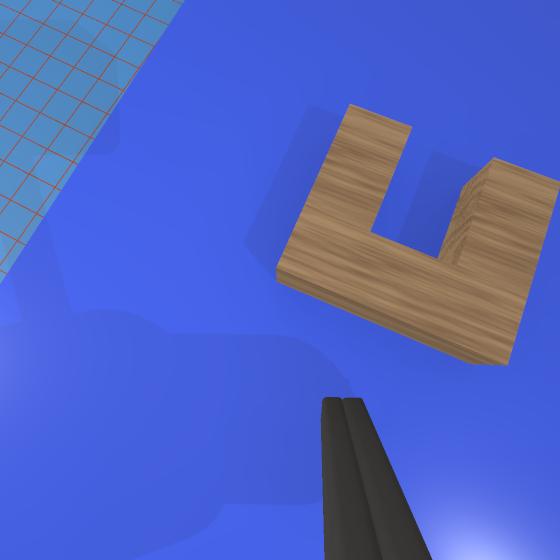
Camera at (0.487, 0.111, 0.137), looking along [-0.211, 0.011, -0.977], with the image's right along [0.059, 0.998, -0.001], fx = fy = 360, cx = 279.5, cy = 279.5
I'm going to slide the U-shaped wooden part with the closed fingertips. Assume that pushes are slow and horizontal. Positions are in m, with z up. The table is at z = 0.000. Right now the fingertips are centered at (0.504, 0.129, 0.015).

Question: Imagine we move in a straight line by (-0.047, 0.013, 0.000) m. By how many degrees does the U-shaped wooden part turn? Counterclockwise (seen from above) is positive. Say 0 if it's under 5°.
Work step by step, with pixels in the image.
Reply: The push goes from (340, 407) to (364, 264).
In the image, it goes mostly up.
The center of mass is at (407, 244). Projected to the push's height, it's at (410, 240).
The push's line passes left of the center of mass.
Pushing up, left of the center of mass, turns it clockwise.
Answer: -11
